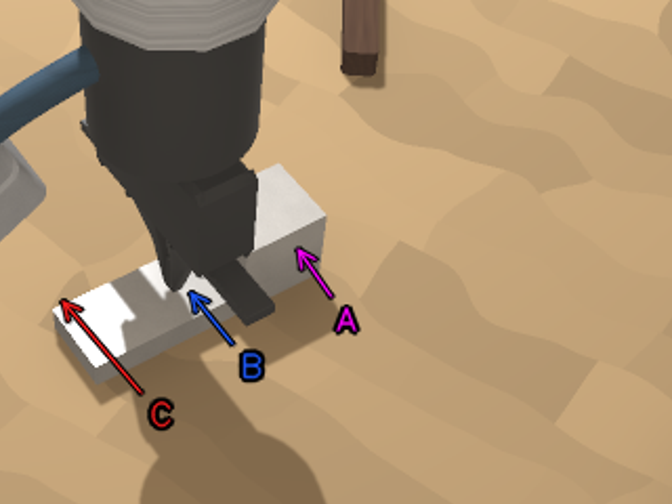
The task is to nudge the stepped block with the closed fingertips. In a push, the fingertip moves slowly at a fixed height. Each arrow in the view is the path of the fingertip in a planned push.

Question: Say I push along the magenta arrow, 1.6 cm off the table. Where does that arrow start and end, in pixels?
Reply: From (331, 296) to (298, 250)

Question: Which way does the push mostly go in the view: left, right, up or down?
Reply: up

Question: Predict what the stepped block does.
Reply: It slides, and turns counterclockwise by about 15° (seen from above).
